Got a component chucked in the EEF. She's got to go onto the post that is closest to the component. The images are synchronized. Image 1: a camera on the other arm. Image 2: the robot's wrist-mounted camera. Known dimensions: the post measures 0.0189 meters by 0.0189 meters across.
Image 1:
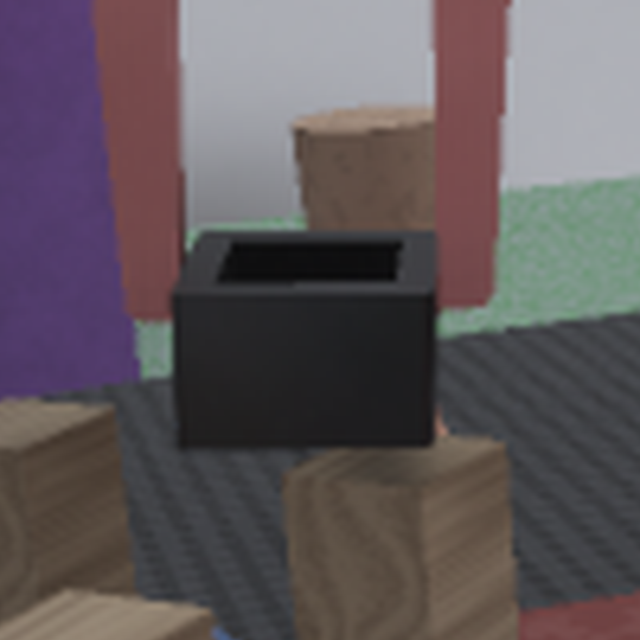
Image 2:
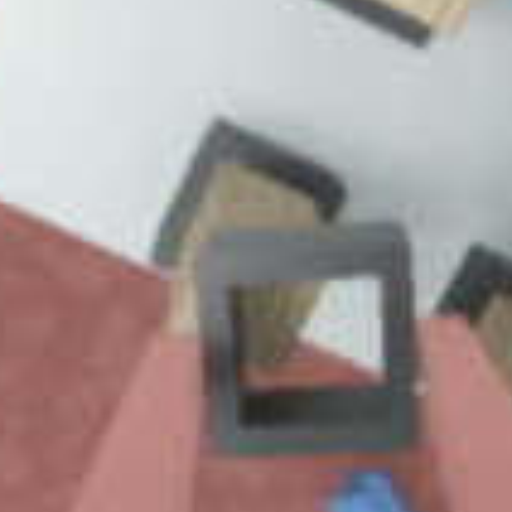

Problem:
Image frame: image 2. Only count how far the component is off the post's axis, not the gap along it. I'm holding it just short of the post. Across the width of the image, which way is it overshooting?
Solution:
To the right.
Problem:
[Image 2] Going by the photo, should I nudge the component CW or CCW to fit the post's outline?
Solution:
Nudge it 30° CW.
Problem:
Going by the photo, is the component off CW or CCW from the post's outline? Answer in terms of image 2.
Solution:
It's off 30° CCW.
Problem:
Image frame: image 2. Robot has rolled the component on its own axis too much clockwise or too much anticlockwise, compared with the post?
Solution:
anticlockwise
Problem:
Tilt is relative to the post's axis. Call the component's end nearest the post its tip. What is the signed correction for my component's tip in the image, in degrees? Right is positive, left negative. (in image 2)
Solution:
-4°
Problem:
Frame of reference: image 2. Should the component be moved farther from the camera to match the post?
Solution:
No
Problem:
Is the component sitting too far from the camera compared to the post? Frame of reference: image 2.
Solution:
Yes
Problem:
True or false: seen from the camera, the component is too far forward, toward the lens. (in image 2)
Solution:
False
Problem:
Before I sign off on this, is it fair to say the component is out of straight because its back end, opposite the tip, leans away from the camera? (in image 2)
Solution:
No
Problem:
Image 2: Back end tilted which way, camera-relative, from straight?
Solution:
Toward the camera.
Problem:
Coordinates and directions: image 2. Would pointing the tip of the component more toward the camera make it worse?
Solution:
No
